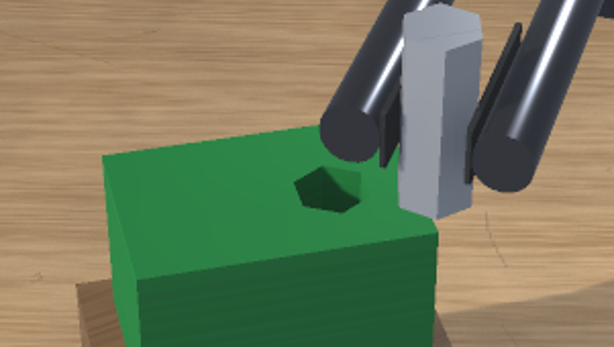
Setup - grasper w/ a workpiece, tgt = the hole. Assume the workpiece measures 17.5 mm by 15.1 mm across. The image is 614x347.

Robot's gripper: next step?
Turn the workpiece 13.4° anticlockwise, as seen from its top. Move the workpiece 22 mm to the left and 16 mm further from the camera. Then push it straight in.

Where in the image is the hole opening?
(332, 189)

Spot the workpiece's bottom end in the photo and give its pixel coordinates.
(434, 194)

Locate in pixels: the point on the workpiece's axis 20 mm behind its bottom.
(438, 117)

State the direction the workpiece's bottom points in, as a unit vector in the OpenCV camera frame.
[-0.03, 0.78, 0.63]

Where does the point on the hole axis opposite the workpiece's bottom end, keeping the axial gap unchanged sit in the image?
(332, 145)

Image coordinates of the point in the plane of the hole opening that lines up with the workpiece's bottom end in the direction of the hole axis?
(432, 238)

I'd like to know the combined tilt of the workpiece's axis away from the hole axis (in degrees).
0.0
